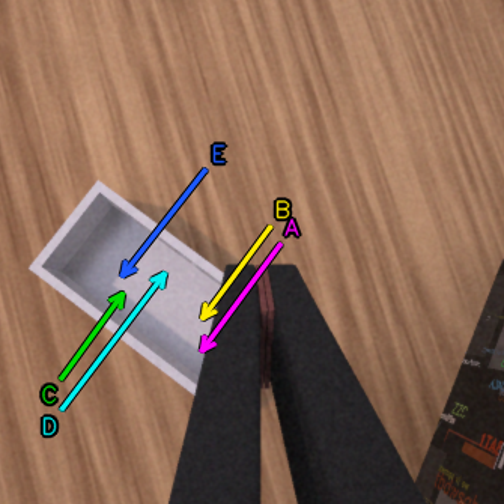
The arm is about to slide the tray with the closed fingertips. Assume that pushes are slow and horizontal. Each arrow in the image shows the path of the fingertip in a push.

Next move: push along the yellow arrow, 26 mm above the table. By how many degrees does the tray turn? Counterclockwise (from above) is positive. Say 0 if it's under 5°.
-33
